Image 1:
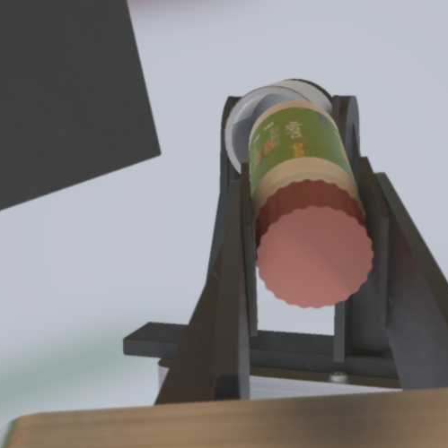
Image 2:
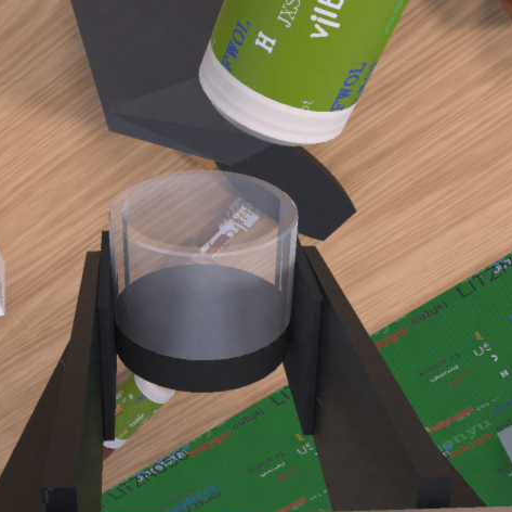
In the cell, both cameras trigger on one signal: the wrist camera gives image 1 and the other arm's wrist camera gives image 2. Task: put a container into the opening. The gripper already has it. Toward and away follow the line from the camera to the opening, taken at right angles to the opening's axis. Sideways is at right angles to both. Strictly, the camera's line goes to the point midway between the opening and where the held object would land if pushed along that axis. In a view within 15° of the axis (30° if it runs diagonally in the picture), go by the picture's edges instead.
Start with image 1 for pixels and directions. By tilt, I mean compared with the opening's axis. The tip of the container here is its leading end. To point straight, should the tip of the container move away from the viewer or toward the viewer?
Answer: toward

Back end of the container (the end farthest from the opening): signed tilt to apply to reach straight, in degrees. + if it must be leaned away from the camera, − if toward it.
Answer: 9°

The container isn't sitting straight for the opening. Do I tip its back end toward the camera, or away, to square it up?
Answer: Away

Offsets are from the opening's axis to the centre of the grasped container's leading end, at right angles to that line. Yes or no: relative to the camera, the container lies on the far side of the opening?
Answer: No

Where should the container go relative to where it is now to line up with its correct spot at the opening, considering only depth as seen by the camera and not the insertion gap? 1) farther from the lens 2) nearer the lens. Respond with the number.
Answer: 1

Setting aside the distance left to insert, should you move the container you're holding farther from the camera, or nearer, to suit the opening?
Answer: Farther

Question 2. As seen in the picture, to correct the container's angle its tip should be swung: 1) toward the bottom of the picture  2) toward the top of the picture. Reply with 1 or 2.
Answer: 1

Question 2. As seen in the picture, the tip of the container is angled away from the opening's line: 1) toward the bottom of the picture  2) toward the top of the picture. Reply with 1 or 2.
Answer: 2

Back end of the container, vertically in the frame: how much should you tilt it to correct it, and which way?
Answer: 19°, up
